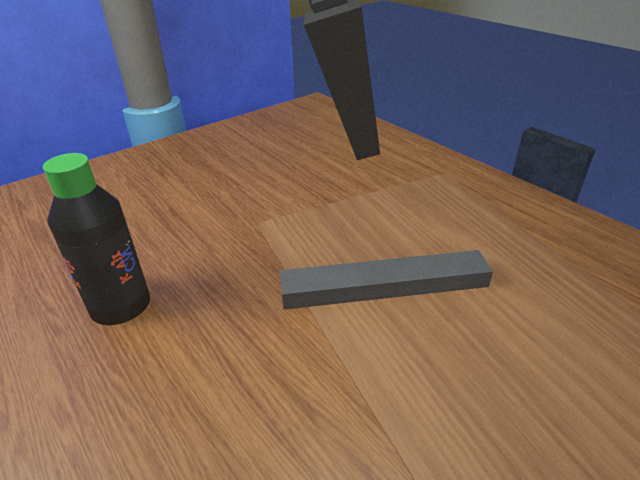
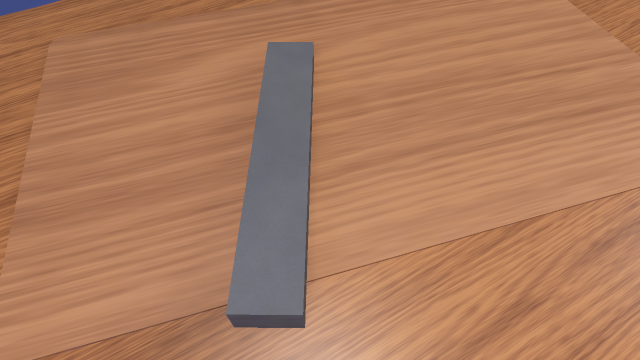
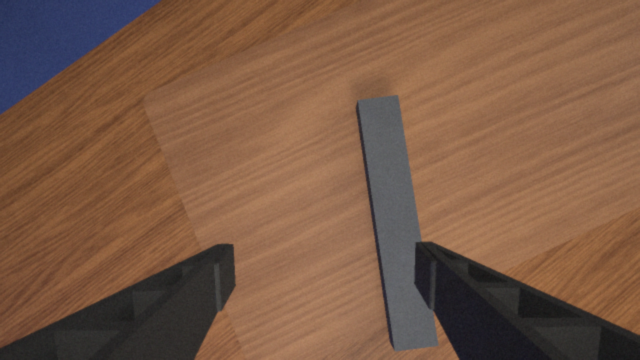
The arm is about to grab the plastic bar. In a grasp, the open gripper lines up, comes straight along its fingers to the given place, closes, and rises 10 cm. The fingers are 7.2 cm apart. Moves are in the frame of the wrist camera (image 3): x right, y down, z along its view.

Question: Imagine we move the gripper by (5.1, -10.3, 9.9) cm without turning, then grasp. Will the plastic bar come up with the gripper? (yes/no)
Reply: no
